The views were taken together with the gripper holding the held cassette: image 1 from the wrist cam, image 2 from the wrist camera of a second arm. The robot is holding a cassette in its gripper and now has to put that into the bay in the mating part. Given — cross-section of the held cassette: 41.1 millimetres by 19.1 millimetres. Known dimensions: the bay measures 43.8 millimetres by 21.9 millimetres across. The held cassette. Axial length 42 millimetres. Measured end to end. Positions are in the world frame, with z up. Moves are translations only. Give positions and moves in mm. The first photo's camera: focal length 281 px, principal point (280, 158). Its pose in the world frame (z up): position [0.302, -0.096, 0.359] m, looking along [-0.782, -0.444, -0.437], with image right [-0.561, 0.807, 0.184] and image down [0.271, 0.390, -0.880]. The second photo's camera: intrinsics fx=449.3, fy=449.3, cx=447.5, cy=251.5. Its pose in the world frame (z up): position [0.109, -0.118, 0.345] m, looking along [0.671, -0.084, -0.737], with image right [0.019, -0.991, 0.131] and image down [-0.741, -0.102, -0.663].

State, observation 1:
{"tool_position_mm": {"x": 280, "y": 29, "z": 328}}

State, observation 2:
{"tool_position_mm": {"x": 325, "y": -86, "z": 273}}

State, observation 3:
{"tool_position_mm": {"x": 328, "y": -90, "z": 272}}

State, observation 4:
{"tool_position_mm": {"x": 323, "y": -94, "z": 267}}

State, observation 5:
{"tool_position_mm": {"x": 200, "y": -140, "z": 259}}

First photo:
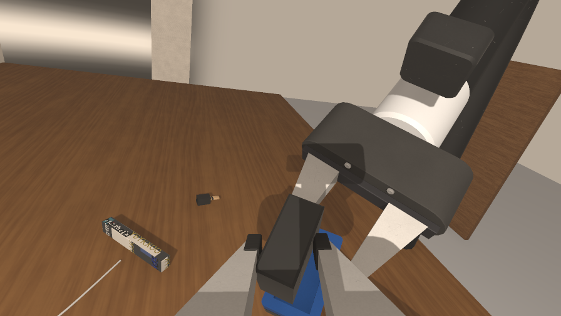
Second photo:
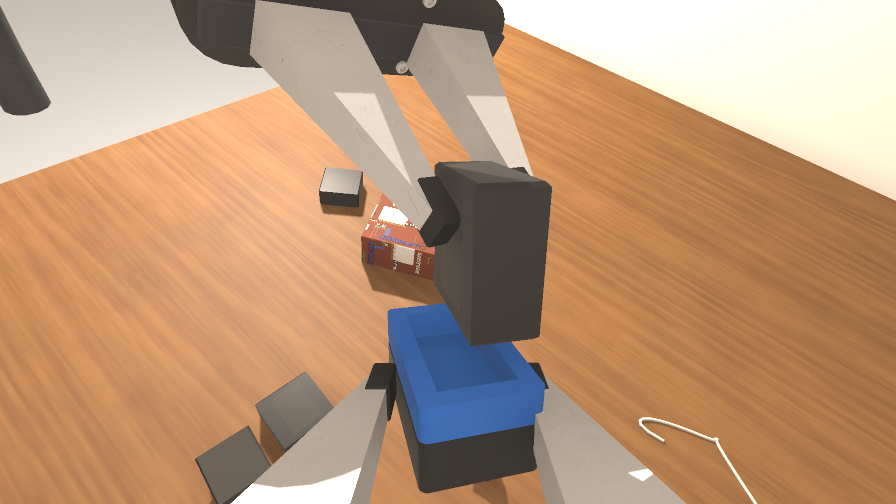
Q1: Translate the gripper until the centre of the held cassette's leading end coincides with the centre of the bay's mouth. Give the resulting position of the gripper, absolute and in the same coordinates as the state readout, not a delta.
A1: {"x": 192, "y": -133, "z": 252}
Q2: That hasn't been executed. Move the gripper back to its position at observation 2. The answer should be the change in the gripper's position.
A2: {"x": 125, "y": 54, "z": 14}
